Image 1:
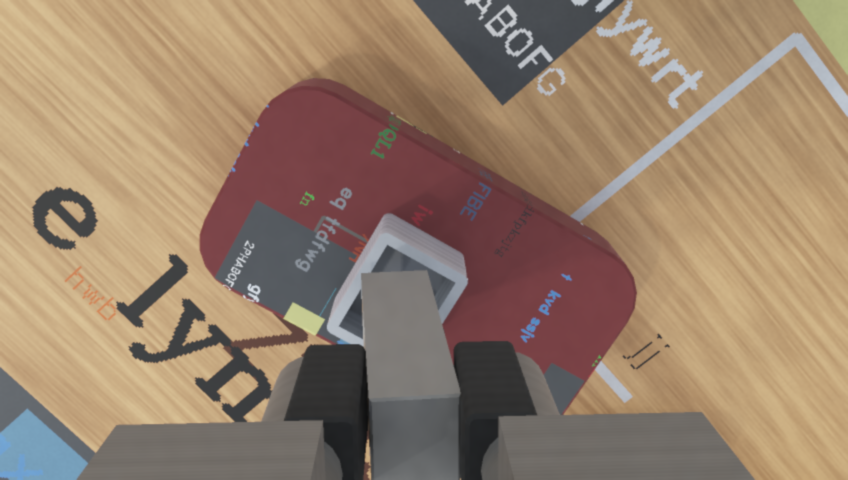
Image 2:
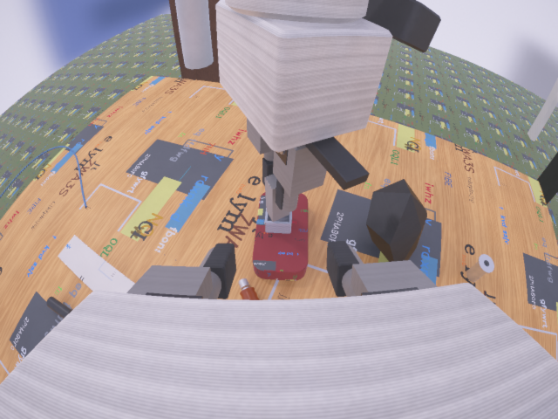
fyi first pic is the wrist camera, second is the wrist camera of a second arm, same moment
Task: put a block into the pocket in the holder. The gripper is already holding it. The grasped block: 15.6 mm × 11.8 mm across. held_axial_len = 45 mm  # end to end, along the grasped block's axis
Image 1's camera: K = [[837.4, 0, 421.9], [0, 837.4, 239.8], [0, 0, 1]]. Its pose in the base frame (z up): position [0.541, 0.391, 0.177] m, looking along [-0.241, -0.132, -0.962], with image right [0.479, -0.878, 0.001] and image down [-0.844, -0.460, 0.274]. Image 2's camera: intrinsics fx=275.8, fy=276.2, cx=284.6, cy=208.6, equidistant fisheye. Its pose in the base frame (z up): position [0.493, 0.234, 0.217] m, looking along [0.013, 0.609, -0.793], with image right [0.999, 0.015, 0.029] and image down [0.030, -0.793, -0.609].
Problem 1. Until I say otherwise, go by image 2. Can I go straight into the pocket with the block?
No. Swing the block's tail end 6° further from the camera, pivoting on its tip. Twist it 31° clockwise, as seen from its tail end. Then slide it straight in.

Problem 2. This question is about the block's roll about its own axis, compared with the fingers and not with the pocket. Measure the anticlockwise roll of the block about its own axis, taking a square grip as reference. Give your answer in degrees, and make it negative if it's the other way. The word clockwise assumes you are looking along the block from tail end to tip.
0
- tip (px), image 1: (394, 311)
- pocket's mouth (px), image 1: (396, 304)
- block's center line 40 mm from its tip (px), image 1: (412, 428)
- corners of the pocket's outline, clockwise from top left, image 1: (387, 244), (455, 282), (405, 362), (338, 326)
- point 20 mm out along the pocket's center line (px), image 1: (393, 348)
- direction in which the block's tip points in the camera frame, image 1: [-0.09, -0.32, 0.94]
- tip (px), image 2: (278, 212)
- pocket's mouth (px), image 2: (278, 214)
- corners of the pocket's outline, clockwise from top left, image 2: (268, 206), (289, 208), (289, 222), (267, 220)
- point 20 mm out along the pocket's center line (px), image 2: (279, 198)
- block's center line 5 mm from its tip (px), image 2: (278, 209)
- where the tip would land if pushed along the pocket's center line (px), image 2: (278, 214)
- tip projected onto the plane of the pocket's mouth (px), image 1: (395, 307)

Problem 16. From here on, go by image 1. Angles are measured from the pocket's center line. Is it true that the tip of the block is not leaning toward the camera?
No

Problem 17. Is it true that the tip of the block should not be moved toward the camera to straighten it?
Yes

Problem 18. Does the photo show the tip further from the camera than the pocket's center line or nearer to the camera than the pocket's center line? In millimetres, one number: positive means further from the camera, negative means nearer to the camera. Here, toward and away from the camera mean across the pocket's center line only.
0.5
